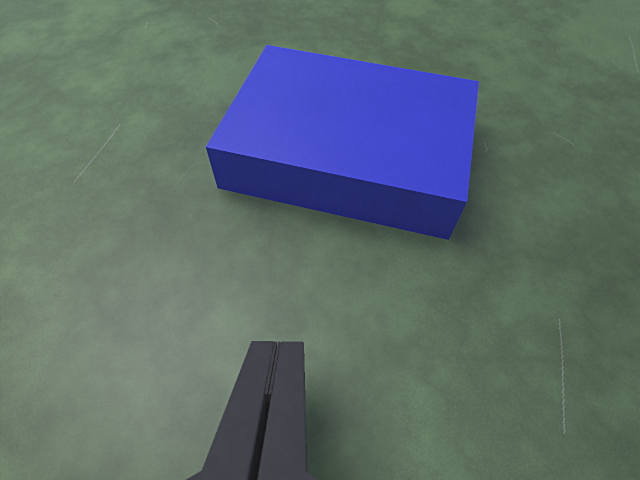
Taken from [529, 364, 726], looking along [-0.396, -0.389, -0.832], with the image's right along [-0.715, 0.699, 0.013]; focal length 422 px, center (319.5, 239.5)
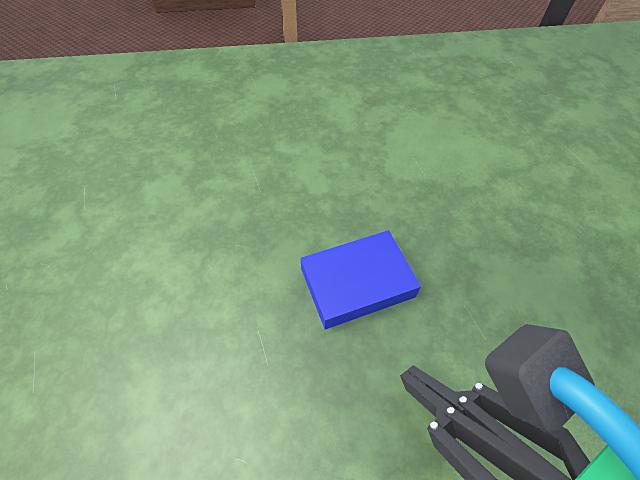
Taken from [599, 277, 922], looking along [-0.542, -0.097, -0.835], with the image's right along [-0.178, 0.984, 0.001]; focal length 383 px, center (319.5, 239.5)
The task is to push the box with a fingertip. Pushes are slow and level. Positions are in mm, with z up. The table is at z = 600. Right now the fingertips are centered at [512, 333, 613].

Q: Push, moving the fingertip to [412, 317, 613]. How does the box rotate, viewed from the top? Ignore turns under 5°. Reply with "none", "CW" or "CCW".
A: CCW

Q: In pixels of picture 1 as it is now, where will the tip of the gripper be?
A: [451, 151]

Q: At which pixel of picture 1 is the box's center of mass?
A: [349, 134]

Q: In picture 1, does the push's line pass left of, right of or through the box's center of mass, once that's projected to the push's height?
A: Right of it

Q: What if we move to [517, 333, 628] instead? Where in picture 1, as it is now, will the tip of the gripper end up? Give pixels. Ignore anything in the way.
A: [259, 361]

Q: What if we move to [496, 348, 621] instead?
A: [363, 356]
